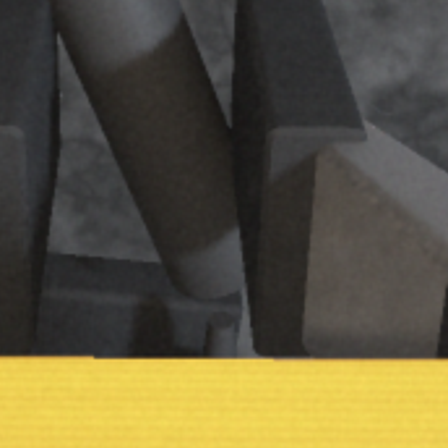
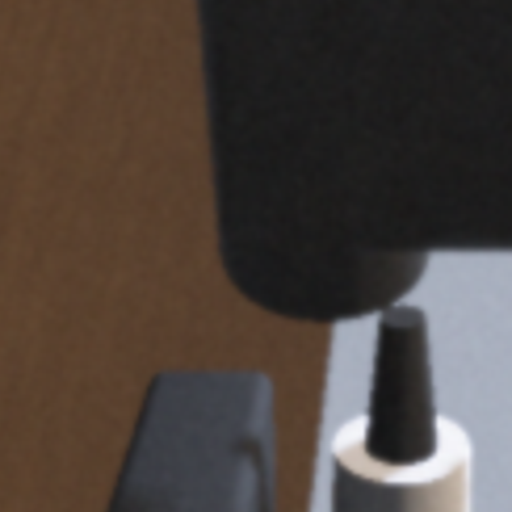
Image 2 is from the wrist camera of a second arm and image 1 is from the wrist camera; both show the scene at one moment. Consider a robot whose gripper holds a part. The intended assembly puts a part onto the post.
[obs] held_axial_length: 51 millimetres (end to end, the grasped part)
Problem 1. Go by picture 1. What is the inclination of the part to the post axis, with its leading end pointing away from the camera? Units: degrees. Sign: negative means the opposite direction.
+3
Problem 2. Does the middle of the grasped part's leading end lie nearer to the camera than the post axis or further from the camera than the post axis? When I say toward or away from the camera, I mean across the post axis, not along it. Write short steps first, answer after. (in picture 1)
Picture 1: leading end at (221, 259), post at (221, 320)
Picture 2: leading end at (325, 246), post at (402, 316)
Let g be the gap along the axis, d the offset away from picture 1's camera, and s the offset to the right in picture 1
s ≈ -0.3 mm
In picture 1 it looks 6.9 mm out along the axis: 0.75 g + 0.66 d = 6.9
In picture 2 it looks -5.0 mm across the axis (right is positive): -1.0 d + 0.09 s = -5.0
Solving: g = 4.8 mm, d = 5.0 mm
So: further
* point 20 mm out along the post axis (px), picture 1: (227, 177)
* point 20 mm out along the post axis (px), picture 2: (406, 16)
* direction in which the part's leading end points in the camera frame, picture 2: [-0.01, 0.63, 0.78]
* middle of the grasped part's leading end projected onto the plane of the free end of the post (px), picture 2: (326, 314)
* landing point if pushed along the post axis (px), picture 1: (220, 291)
